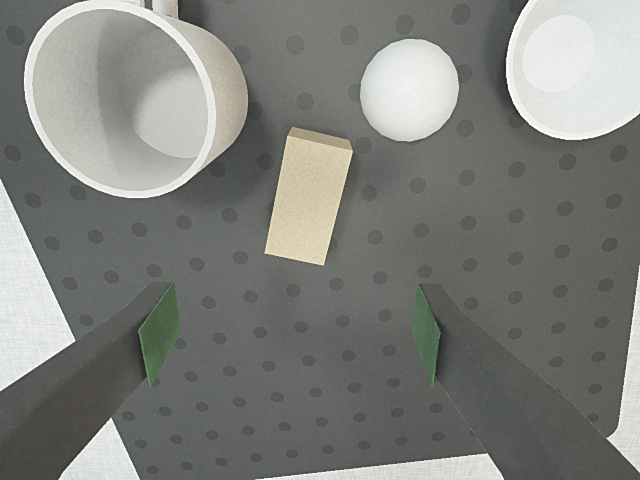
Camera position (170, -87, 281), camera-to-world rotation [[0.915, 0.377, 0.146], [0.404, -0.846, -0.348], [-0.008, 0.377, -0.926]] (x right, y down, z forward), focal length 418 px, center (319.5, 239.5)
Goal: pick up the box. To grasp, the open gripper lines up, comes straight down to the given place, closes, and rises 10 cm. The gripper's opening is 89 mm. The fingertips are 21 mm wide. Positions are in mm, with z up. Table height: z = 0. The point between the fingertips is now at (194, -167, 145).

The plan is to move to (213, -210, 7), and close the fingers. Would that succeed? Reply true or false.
false

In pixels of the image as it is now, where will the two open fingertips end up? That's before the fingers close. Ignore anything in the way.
(247, 263) and (370, 263)

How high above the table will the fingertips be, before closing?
7 mm

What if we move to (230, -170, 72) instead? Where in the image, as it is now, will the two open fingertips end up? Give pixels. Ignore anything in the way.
(281, 264) and (442, 265)

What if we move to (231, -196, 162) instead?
(237, 425) and (474, 427)

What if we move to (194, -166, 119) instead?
(198, 272) and (404, 273)

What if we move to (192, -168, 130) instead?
(185, 288) and (402, 289)
